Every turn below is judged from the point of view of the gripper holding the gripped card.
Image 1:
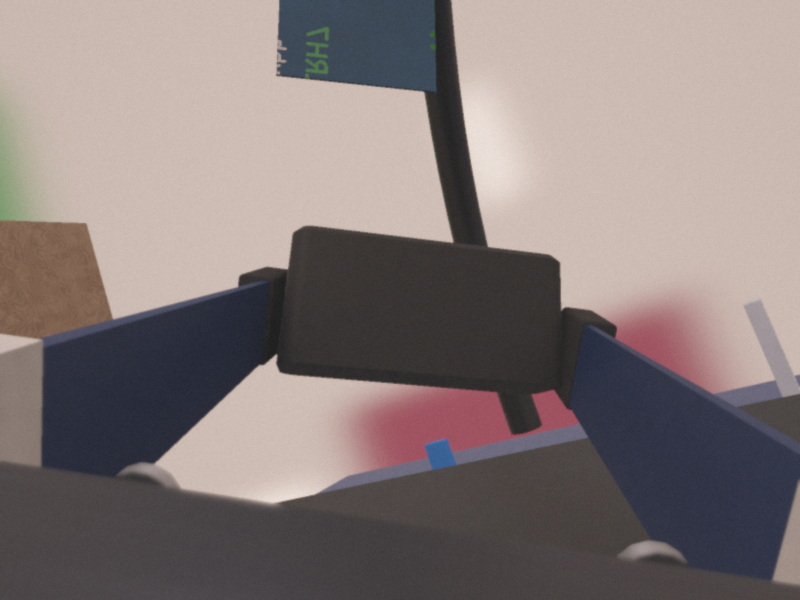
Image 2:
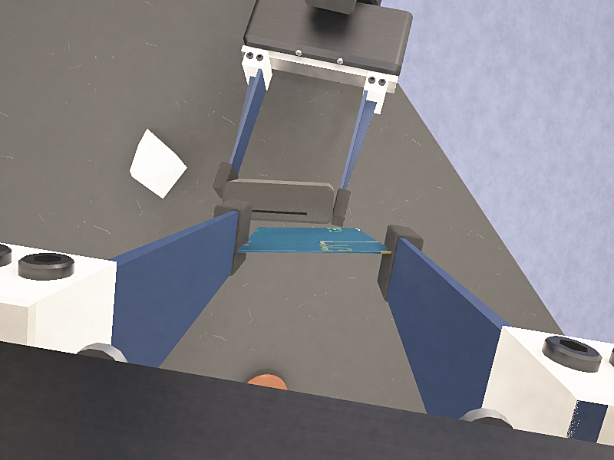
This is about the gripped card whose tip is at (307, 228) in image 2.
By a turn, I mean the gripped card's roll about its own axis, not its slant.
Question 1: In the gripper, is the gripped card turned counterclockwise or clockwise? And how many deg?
Counterclockwise, 8.3°
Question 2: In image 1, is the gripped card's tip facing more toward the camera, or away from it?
Toward
